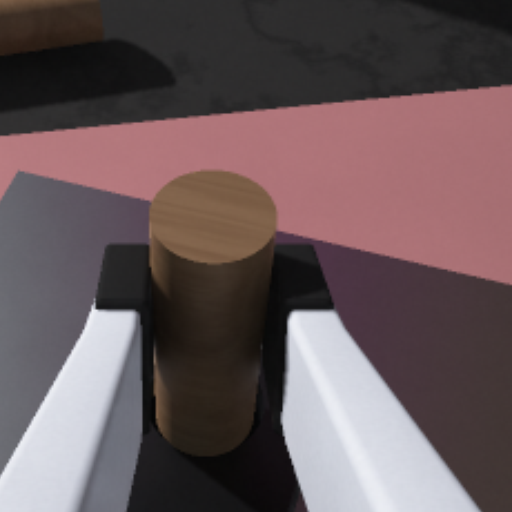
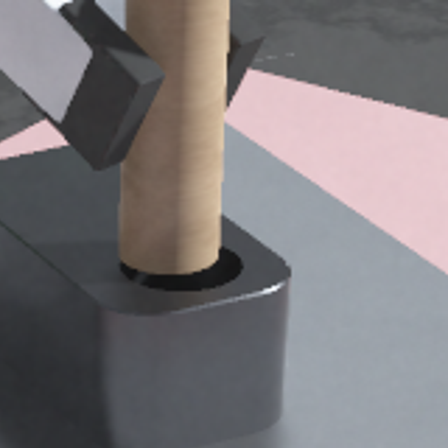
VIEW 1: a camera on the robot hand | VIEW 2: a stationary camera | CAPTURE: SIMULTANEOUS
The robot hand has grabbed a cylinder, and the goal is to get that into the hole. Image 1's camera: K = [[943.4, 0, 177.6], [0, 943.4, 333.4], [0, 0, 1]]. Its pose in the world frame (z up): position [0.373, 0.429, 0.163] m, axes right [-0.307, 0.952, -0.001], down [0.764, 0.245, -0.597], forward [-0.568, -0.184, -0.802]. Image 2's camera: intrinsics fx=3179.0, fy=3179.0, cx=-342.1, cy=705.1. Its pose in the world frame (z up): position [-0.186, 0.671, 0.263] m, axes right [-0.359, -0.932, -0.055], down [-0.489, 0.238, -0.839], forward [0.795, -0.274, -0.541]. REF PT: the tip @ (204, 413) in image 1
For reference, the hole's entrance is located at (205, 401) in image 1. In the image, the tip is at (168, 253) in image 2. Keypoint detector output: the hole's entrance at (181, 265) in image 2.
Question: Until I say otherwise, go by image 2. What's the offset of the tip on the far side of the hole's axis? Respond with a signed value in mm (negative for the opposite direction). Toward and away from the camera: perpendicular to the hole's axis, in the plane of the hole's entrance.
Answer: 2
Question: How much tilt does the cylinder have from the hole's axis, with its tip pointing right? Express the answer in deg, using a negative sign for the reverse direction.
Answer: 0
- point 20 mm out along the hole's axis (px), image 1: (207, 339)
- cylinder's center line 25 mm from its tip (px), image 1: (208, 333)
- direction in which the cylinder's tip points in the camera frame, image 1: [0.00, 0.60, 0.80]
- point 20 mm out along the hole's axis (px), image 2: (184, 163)
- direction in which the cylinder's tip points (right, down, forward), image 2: [0.06, 0.84, 0.54]
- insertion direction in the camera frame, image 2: [0.06, 0.84, 0.54]
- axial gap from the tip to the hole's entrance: 1 mm
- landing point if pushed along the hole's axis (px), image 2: (168, 259)
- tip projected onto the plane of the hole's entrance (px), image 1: (204, 417)
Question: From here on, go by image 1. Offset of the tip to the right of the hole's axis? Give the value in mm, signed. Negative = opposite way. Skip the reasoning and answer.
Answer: 0
